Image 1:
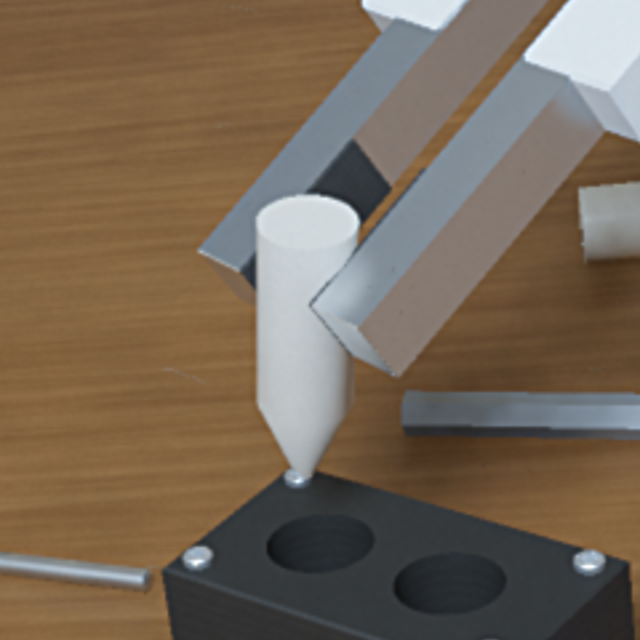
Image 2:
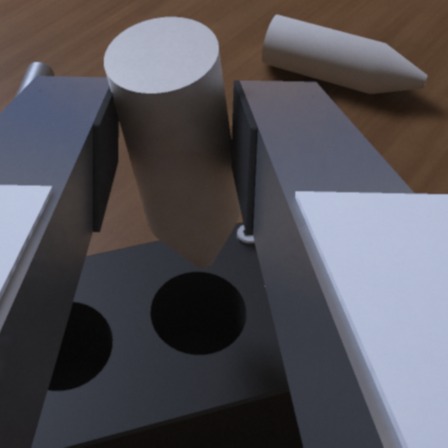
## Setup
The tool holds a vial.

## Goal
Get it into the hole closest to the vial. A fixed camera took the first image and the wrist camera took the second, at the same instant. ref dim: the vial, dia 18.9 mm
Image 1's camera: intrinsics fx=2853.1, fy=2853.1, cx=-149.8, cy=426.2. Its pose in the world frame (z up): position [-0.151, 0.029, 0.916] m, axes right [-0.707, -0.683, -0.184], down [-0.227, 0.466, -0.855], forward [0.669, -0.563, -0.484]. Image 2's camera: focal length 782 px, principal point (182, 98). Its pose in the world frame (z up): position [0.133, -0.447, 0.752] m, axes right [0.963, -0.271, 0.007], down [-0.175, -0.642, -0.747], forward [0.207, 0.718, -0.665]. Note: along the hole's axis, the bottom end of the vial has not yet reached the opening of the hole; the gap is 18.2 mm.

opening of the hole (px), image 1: (320, 543)
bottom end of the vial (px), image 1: (304, 467)
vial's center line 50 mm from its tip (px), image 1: (306, 257)
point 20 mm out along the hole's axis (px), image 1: (309, 459)
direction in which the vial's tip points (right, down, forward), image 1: [0.08, 0.81, 0.58]
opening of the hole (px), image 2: (198, 311)
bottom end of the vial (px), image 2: (203, 259)
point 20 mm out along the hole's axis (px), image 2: (200, 257)
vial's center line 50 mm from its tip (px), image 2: (168, 88)
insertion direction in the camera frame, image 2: [-0.01, 0.75, 0.66]
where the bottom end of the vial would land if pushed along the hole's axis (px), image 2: (201, 307)
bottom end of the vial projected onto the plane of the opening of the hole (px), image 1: (314, 543)
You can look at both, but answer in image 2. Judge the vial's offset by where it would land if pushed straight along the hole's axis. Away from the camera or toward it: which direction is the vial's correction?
Toward the camera.
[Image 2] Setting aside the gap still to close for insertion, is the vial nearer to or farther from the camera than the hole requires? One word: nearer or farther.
farther
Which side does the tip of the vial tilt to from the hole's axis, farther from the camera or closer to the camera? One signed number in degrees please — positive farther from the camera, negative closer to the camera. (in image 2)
2.2
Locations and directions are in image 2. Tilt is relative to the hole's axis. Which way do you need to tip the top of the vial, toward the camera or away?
away
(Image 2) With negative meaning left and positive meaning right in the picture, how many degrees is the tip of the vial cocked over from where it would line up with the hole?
8.2°
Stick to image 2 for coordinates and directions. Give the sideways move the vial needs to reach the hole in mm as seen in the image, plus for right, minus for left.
-0.7 mm
